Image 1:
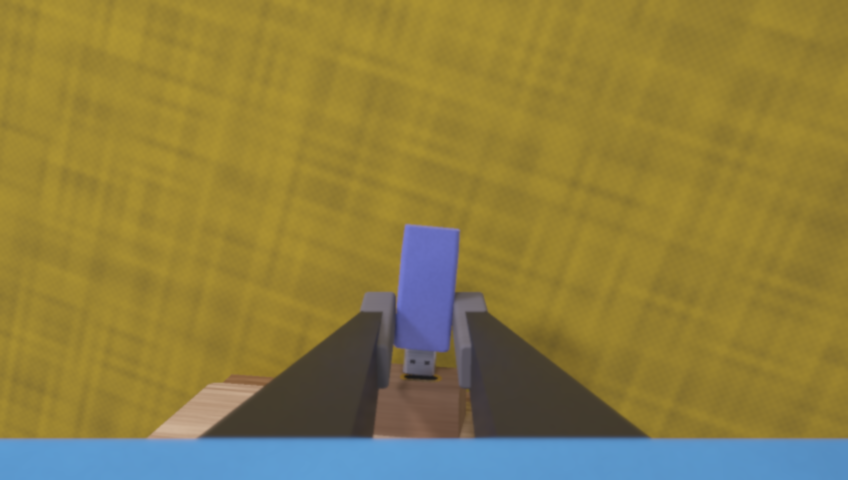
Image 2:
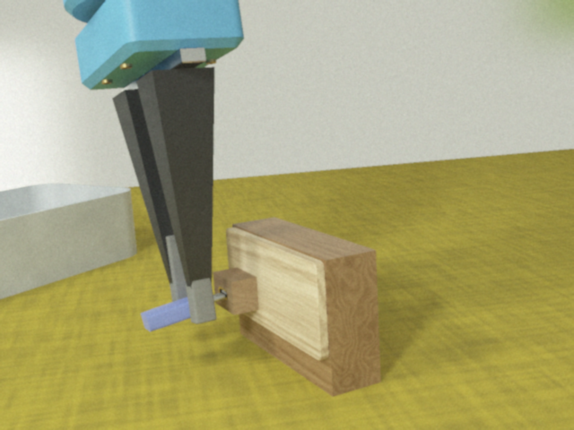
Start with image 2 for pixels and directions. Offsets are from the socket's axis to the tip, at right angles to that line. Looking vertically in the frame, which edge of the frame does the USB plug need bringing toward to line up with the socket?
The top edge
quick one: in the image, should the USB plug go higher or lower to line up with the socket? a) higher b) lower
a
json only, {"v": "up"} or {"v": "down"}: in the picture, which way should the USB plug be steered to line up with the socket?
{"v": "up"}
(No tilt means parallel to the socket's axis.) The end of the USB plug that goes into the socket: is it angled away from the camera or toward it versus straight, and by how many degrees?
Toward the camera, 6°
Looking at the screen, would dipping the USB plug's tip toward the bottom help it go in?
Yes
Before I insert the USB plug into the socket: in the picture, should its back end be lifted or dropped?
Lifted
